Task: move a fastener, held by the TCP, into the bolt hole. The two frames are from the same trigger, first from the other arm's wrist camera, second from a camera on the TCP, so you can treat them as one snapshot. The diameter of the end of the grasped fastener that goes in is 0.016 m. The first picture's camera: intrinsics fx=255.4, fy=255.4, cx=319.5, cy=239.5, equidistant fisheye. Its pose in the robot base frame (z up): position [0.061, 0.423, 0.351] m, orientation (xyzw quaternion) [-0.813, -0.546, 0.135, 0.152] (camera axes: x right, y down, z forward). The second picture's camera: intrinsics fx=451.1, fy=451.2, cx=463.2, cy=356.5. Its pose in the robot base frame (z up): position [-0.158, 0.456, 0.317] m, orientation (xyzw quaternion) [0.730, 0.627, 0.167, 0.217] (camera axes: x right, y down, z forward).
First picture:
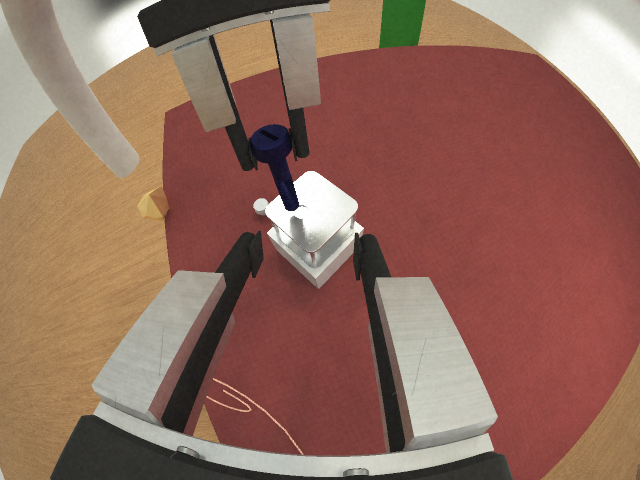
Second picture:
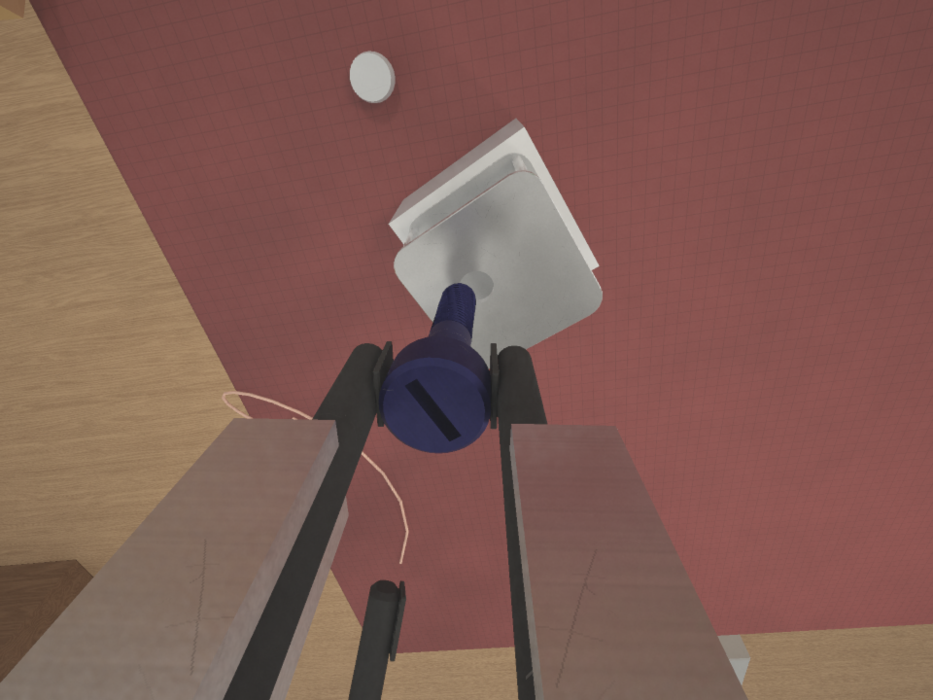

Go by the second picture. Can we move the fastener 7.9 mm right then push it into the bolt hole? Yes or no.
No. Tilt the fastener's tail end 2° right and 5° to the far side, pivoting on its tip. Then make that move, and guide it straight in.
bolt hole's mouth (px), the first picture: (301, 211)
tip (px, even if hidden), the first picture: (292, 205)
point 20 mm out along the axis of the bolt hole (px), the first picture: (299, 201)
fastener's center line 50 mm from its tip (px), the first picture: (280, 171)
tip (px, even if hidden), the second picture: (458, 299)
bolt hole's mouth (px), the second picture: (476, 287)
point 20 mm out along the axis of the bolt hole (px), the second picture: (476, 305)
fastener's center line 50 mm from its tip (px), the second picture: (448, 346)
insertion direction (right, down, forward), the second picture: [0.03, -0.53, 0.85]
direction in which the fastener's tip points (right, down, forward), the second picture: [0.06, -0.44, 0.90]
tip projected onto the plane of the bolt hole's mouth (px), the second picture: (460, 286)
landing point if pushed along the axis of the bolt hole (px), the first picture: (294, 212)
